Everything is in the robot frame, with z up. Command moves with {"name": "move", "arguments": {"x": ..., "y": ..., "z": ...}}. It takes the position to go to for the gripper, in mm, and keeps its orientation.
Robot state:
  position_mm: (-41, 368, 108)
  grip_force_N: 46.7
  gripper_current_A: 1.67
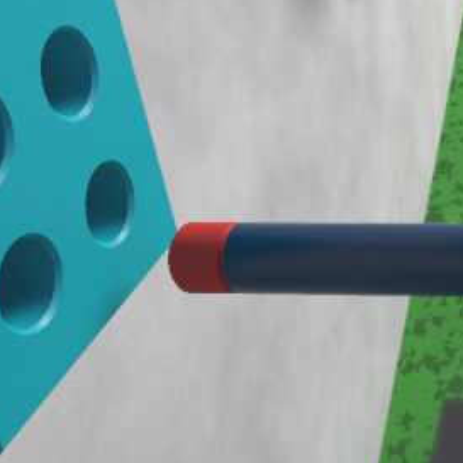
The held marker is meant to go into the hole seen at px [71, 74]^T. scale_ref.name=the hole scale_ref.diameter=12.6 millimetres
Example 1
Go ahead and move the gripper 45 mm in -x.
{"name": "move", "arguments": {"x": -86, "y": 368, "z": 108}}
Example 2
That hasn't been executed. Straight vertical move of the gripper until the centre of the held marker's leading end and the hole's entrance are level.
{"name": "move", "arguments": {"x": -41, "y": 368, "z": 99}}
